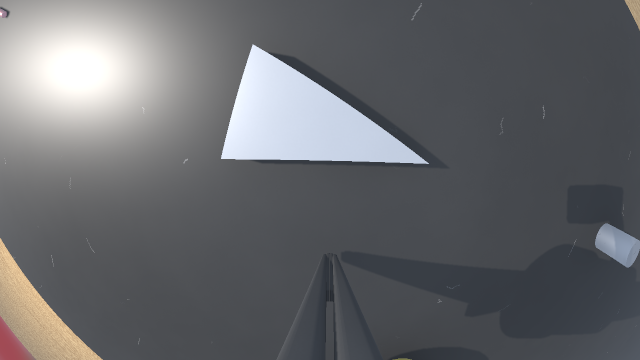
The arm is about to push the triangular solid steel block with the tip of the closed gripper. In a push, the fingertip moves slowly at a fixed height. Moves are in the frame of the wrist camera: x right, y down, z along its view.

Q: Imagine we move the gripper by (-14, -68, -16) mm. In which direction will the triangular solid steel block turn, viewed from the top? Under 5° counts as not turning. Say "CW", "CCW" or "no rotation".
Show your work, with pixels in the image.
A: The push goes from (329, 258) to (300, 121).
In the image, it goes mostly up.
The center of mass is at (301, 120).
The push's line passes through the center of mass.
Pushing up, through the center of mass, slides it with almost no turn.
Answer: no rotation
